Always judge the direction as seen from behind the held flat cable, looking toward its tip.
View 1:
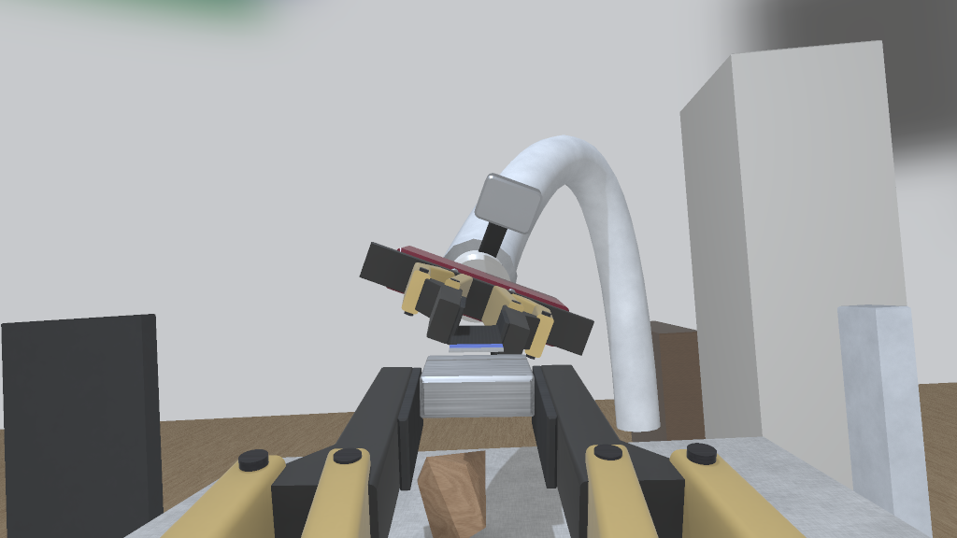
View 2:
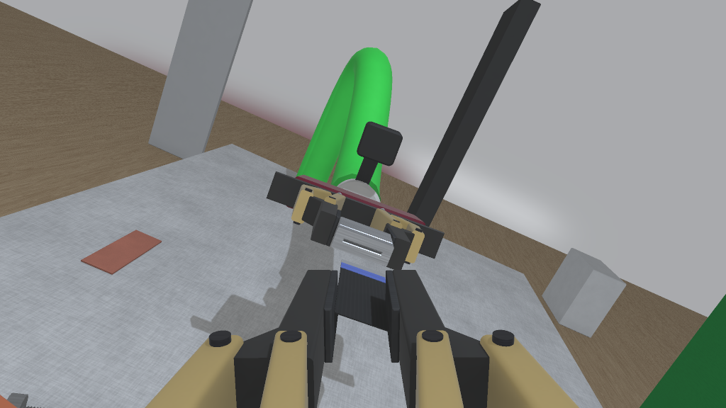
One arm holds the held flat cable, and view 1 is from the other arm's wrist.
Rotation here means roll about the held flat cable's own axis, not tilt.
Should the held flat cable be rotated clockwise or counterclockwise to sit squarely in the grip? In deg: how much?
counterclockwise, 20°

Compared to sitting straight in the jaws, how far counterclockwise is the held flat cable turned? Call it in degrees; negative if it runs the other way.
-20

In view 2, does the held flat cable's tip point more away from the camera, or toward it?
away
